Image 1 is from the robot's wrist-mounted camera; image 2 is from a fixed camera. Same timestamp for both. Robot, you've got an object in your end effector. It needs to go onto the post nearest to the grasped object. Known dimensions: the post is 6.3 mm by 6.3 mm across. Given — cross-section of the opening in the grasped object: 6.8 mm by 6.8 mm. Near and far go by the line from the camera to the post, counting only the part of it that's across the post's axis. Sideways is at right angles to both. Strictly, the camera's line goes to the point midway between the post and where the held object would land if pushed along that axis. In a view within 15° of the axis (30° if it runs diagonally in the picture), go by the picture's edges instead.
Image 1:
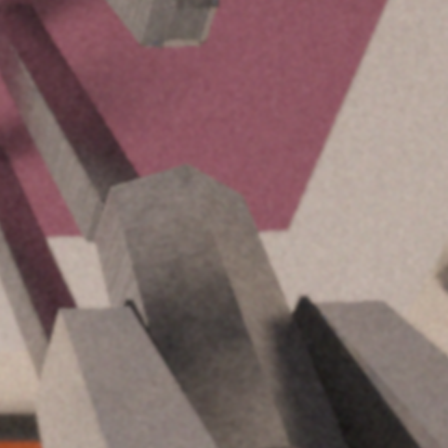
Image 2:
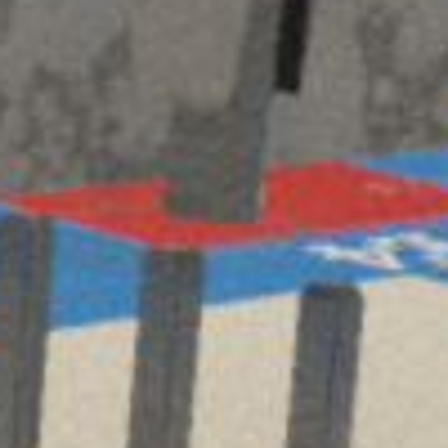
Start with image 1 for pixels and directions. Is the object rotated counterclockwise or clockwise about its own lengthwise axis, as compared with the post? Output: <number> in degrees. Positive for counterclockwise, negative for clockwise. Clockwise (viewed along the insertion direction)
1

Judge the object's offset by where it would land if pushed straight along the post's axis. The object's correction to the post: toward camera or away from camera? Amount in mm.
Away from camera, 4.0 mm.

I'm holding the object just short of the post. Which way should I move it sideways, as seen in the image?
Left.

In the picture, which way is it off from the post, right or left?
right
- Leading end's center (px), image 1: x=165, y=216
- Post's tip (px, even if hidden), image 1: x=124, y=228
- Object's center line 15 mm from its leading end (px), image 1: x=202, y=330
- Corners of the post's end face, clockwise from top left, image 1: x=106, y=210, x=154, y=209, x=142, y=246, x=95, y=247
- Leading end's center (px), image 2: x=209, y=220
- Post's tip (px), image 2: x=175, y=247
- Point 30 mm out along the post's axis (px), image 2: x=194, y=25
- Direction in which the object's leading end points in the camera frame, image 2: [-0.11, 0.99, 0.01]
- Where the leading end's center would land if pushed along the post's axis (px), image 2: x=206, y=256
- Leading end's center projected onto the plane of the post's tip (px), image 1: x=147, y=186

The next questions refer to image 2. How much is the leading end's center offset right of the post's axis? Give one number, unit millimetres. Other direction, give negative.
4.1

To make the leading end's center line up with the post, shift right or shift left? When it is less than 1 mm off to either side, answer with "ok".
Left
